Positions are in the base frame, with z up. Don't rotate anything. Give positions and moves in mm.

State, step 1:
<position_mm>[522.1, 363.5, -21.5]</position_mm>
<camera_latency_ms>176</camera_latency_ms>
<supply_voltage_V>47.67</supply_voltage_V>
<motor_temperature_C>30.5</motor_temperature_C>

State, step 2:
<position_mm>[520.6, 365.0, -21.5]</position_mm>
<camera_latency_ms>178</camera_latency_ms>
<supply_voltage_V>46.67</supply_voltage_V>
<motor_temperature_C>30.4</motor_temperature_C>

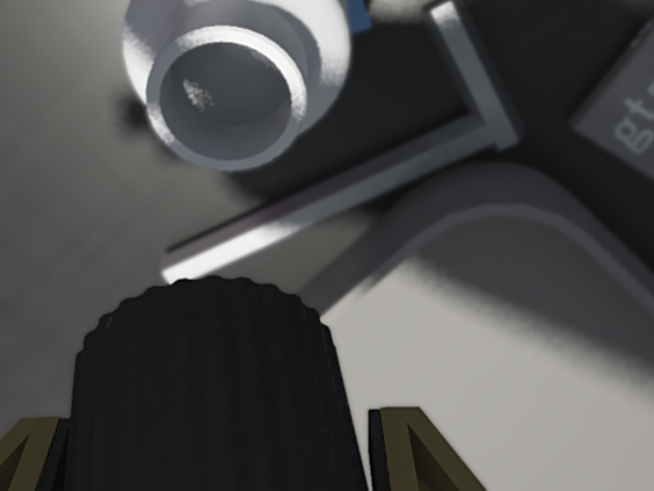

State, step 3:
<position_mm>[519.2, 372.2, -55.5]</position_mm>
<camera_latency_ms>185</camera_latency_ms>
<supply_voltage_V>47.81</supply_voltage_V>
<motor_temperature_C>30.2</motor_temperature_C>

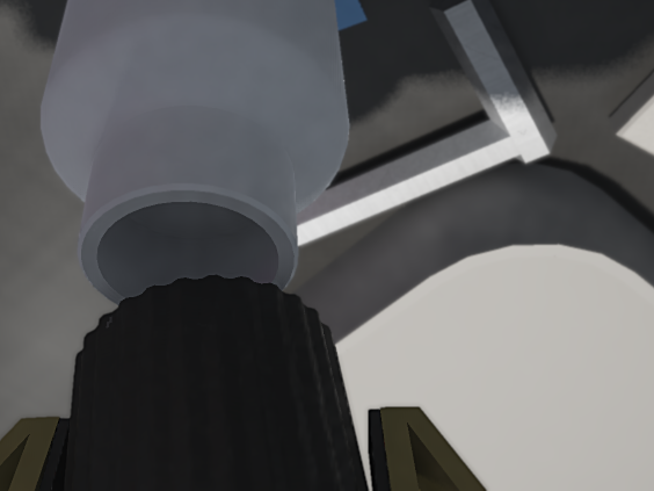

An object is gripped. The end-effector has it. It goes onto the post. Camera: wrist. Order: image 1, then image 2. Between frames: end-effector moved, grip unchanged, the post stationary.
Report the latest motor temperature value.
30.2 C
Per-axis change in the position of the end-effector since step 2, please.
[-1.4, 7.2, -34.0]
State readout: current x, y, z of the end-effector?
[519.2, 372.2, -55.5]
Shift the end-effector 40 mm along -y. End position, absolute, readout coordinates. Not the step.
[519.2, 332.2, -55.5]
